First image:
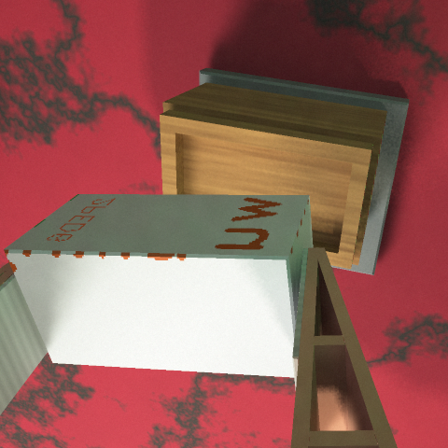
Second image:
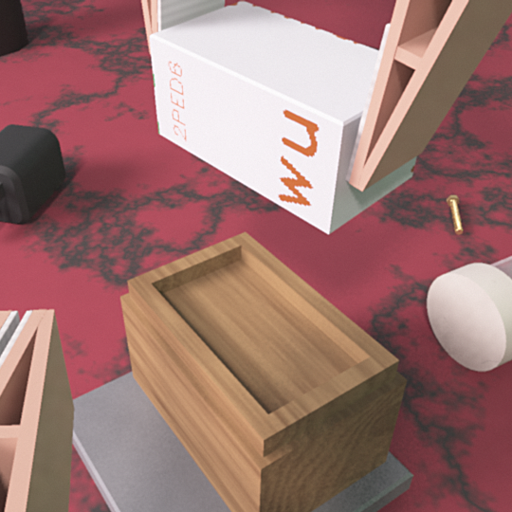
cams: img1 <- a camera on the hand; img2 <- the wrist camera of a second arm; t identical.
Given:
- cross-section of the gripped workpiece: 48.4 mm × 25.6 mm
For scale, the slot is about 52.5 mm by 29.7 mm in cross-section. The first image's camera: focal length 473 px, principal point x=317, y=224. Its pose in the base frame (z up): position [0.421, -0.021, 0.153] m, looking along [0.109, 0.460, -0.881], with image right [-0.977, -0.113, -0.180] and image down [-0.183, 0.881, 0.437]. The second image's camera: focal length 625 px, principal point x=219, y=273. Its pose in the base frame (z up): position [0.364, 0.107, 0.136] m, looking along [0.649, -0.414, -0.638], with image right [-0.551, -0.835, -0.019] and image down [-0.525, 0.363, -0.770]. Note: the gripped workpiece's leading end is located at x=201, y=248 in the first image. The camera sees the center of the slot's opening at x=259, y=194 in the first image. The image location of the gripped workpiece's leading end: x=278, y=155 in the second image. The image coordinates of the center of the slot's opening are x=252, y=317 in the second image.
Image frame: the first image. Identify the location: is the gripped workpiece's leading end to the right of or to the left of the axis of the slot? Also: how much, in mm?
0.6 mm right
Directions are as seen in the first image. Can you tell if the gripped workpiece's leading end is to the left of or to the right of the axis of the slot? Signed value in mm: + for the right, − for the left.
0.6
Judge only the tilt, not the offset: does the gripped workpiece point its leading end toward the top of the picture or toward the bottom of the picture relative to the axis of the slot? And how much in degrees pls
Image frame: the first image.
2 degrees up
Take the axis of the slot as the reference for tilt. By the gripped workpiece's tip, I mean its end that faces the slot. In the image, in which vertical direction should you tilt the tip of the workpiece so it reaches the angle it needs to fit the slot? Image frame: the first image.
Down
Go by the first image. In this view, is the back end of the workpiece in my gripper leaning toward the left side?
No
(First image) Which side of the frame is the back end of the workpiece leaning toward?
Right
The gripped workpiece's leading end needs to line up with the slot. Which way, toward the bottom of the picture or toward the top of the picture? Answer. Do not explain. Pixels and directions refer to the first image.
down
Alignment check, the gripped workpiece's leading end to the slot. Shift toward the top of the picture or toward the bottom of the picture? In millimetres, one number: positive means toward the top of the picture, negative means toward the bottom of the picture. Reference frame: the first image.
-5.9
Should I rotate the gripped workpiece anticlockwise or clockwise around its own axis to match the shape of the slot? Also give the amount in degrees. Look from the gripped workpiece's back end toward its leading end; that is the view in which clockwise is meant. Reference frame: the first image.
9 degrees clockwise
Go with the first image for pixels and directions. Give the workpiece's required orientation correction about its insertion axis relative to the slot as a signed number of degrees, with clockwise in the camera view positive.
9°
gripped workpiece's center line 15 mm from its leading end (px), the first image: x=173, y=290
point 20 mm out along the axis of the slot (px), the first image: x=237, y=224
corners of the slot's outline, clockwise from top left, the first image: x=175, y=132, x=352, y=163, x=338, y=253, x=177, y=222
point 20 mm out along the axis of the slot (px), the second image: x=254, y=254
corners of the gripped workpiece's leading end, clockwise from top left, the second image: x=161, y=135, x=241, y=97, x=408, y=178, x=328, y=234
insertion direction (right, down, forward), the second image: [0.02, 0.77, 0.64]
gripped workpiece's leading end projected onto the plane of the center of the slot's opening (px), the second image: x=271, y=308
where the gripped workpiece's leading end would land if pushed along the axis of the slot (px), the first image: x=260, y=176
